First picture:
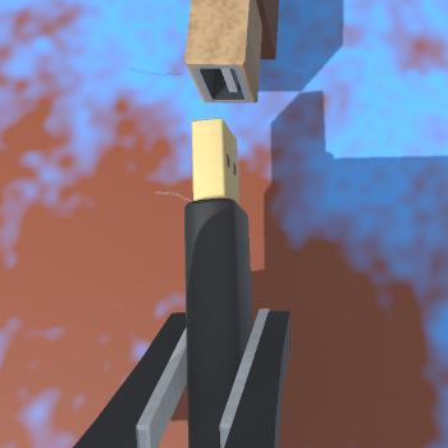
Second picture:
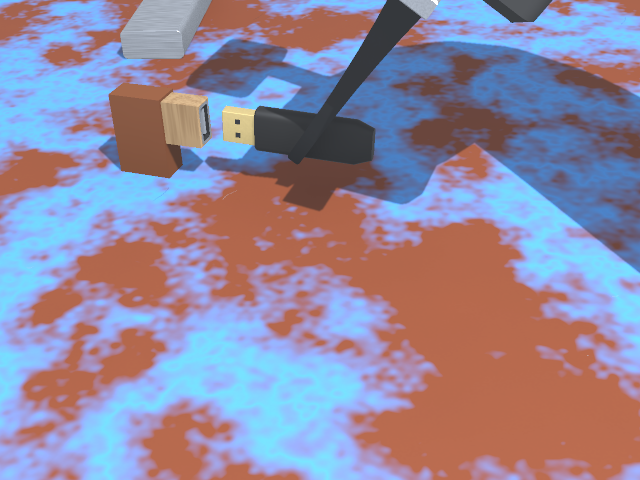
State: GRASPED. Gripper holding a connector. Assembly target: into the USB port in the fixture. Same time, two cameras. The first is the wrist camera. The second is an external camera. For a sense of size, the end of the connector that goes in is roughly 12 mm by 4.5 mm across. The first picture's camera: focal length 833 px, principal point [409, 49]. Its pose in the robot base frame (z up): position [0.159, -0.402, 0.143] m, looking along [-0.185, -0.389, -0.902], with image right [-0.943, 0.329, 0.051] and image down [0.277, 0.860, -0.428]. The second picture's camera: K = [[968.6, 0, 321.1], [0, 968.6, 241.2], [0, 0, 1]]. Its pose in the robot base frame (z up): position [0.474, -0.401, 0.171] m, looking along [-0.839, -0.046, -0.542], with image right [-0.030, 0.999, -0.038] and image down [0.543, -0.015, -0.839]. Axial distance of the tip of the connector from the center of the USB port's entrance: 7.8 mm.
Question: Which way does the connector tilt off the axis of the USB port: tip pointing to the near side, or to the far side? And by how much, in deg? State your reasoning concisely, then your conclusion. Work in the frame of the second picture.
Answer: If it were straight, the connector would be seen about 66° from end-on
It's seen about 73° from end-on
Its rear end leans 73 - 66 = 7° to the far side, so its tip points to the near side
So: 7 degrees to the near side
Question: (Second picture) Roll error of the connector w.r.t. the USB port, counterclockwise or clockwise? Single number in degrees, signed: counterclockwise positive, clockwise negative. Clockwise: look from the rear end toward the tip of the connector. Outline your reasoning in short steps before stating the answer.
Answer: Across its tip, its midline runs from [223, 108] to [225, 138]
Matched to the USB port, that would run from [223, 107] to [224, 138]
So it's rolled about 2° counterclockwise
So: 2
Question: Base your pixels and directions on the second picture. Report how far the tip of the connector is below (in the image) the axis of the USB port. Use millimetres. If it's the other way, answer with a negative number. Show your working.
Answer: Tip at [224, 123], USB port at [205, 122]
Gap along the axis ≈ 7.8 mm
Pushed straight in, it lands at [204, 120]
Its miss has a component of 1.7 px toward the top of the picture
Scale that way ≈ 2.84 px/mm
Offset = 1.7 / 2.84 = 0.6 mm
So: -0.6
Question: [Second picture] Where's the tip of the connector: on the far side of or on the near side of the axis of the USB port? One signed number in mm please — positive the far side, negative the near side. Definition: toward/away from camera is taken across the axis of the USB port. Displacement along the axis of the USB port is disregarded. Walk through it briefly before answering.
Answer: The second picture: tip at [224, 123], USB port at [205, 122]
The first picture: tip at [215, 129], USB port at [223, 84]
Let g be the gap along the axis, d the offset away from the second picture's camera, and s the offset downward in the second picture
s ≈ -0.6 mm
In the second picture it looks 6.6 mm out along the axis: 0.9 g + 0.43 d = 6.6
In the first picture it looks -0.6 mm across the axis (right is positive): 0.95 d - 0.31 s = -0.6
Solving: g = 7.7 mm, d = -0.8 mm
So: -0.8
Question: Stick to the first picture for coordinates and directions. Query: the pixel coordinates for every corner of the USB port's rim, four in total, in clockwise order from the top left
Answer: [198, 68], [234, 68], [245, 100], [212, 100]
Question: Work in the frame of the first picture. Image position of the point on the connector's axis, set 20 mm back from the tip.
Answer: [219, 265]
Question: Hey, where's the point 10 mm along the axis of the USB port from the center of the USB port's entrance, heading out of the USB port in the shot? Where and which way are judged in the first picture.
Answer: [217, 146]
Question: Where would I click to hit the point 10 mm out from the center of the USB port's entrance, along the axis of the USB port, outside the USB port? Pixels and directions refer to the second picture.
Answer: [230, 125]
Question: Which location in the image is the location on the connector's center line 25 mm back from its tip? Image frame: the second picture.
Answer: [292, 133]
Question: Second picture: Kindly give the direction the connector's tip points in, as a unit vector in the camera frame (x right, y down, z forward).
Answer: [-0.97, -0.16, 0.19]
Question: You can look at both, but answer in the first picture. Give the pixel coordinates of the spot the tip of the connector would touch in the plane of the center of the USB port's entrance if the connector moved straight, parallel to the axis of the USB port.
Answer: [219, 82]
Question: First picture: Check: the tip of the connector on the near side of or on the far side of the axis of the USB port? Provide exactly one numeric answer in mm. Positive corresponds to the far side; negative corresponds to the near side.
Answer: -0.8
